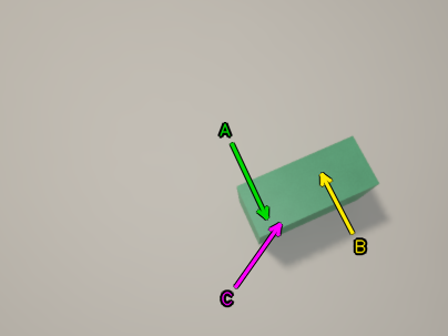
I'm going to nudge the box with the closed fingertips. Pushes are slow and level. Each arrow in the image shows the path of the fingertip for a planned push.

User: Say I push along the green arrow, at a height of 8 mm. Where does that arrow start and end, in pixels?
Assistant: From (232, 144) to (266, 217)

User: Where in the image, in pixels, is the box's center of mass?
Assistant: (302, 193)

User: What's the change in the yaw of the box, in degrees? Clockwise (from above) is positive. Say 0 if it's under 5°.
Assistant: -32
